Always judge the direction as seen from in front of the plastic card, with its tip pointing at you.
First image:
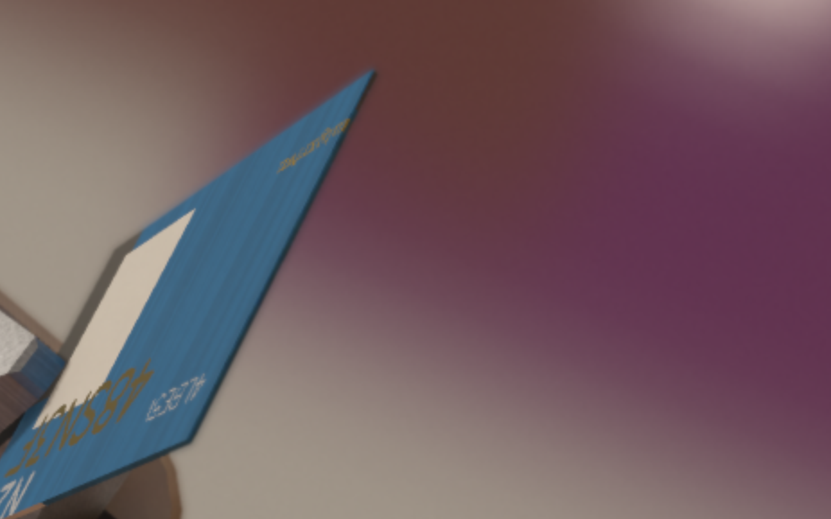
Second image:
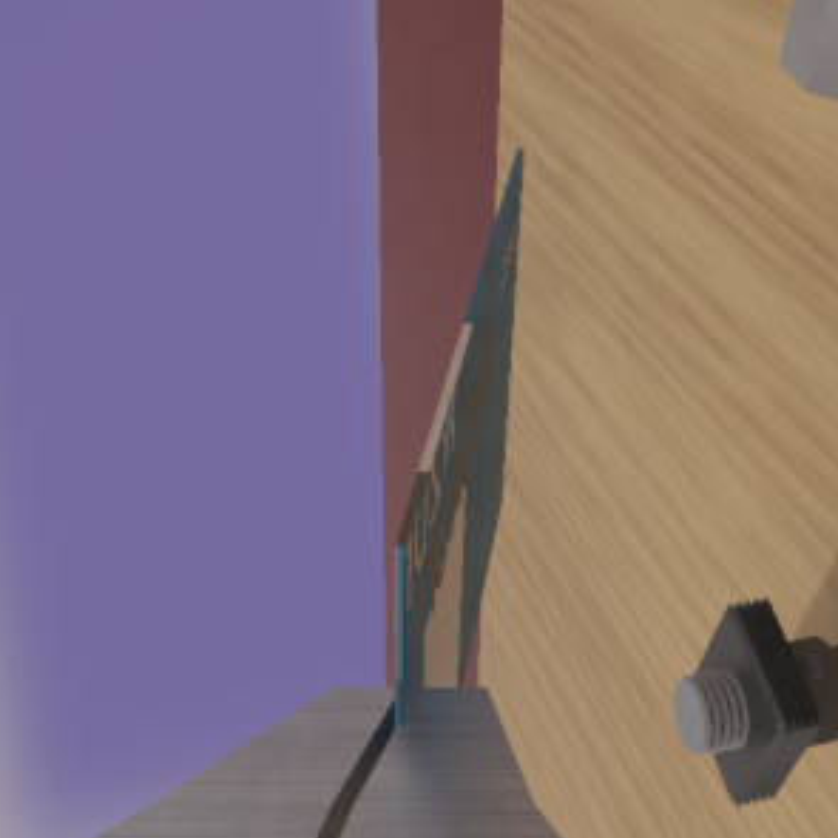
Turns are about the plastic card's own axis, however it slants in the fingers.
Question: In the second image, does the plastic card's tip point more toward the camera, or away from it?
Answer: Away
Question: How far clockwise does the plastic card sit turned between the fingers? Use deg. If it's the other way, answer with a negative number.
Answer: -8
